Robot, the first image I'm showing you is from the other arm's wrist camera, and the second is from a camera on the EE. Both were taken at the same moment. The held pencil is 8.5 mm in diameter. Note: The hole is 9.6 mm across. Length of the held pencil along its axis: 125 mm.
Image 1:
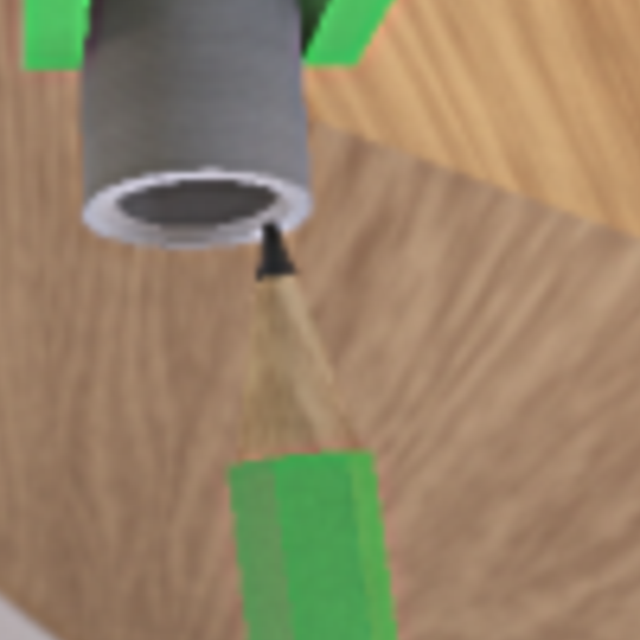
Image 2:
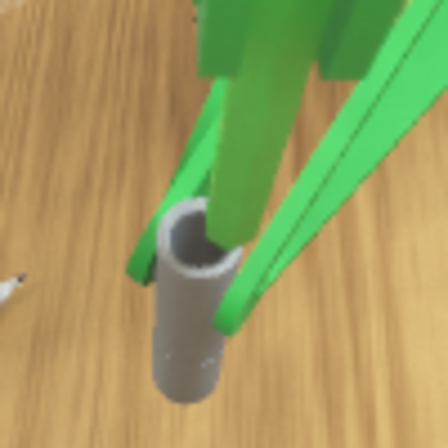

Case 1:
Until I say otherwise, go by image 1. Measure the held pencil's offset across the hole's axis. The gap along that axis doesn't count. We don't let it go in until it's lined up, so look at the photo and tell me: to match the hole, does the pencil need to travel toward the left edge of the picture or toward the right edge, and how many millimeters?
Toward the left edge, 4.2 mm
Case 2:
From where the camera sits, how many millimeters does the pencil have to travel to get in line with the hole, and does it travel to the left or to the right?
4.2 mm, to the left
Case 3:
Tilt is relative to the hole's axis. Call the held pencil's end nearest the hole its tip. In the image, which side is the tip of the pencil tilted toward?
Left
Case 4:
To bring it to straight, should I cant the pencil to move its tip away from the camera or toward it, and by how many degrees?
Tip away from the camera, 10°
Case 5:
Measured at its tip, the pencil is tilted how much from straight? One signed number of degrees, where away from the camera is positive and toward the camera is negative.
-10°
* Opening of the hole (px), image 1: [197, 211]
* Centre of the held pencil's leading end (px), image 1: [270, 222]
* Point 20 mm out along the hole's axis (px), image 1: [212, 547]
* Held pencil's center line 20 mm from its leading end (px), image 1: [313, 566]
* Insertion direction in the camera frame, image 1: [-0.01, -0.94, 0.35]
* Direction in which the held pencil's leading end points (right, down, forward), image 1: [-0.10, -0.98, 0.20]
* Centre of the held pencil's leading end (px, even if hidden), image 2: [226, 244]
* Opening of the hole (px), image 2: [200, 237]
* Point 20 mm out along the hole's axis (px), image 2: [206, 182]
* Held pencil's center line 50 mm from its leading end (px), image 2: [246, 156]
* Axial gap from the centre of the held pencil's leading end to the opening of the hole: 1.0 mm
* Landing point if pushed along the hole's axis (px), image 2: [225, 246]
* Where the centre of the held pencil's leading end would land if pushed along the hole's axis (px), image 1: [269, 206]
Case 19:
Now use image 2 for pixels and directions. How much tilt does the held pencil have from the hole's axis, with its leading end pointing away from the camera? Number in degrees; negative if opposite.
+10
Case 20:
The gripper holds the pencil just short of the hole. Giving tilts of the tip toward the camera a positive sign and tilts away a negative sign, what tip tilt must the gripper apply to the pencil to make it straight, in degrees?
+10°
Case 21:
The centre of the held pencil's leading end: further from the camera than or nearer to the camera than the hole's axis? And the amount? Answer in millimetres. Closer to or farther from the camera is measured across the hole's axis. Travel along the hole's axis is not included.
Nearer, 1.0 mm
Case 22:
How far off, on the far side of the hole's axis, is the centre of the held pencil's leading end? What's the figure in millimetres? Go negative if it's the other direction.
-1.0
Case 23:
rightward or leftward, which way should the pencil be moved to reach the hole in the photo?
leftward
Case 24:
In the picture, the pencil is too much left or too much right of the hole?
Too much right
